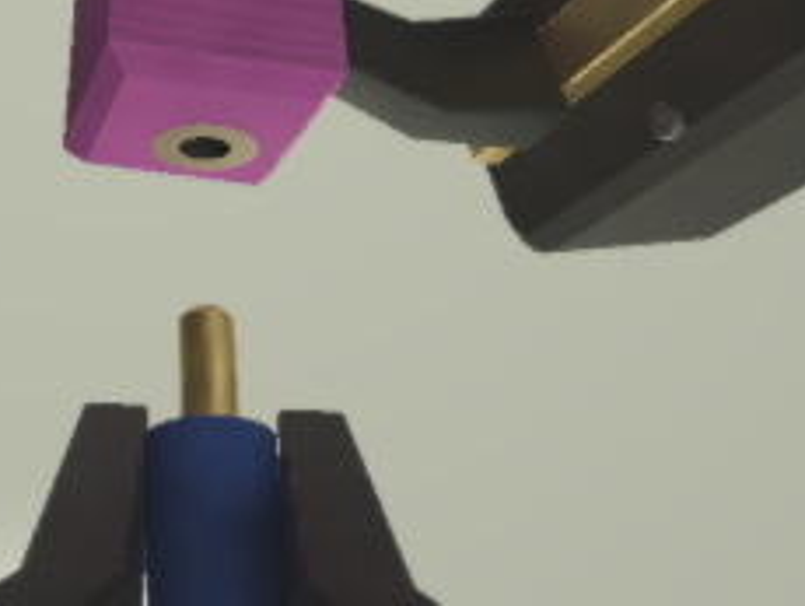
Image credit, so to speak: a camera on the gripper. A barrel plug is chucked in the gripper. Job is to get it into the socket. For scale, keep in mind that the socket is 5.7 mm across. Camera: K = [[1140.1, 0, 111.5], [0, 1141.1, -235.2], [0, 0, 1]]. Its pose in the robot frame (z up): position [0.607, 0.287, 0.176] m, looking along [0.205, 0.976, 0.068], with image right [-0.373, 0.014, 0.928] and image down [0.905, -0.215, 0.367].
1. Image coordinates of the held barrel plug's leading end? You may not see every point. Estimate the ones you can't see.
(205, 312)

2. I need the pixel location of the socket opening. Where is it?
(205, 148)

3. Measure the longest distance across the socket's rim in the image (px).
53 px

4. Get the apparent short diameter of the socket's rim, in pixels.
23 px

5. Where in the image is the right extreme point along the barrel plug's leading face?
(225, 312)

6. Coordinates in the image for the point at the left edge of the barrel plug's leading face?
(186, 312)

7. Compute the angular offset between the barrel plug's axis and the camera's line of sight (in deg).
69 degrees

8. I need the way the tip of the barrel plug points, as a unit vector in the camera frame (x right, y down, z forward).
[0.02, -0.69, 0.72]

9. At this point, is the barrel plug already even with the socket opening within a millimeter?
no

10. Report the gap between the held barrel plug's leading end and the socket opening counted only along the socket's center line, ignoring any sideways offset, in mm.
16 mm

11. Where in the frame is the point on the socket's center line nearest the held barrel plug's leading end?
(206, 307)

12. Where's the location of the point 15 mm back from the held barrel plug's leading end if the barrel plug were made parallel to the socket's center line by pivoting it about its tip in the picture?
(207, 488)

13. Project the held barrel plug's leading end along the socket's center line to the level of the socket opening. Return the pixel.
(204, 153)

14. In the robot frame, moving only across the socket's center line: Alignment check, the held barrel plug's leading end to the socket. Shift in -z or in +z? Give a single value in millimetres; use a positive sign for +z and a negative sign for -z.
0

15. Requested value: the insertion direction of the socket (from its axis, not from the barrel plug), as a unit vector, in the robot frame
[-0.55, 0.82, -0.18]

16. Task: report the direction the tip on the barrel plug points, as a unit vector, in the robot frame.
[-0.48, 0.86, -0.19]

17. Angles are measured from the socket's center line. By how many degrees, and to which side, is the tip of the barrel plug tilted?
2° to the left

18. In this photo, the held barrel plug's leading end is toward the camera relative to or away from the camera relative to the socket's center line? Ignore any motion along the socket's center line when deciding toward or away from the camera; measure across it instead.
away
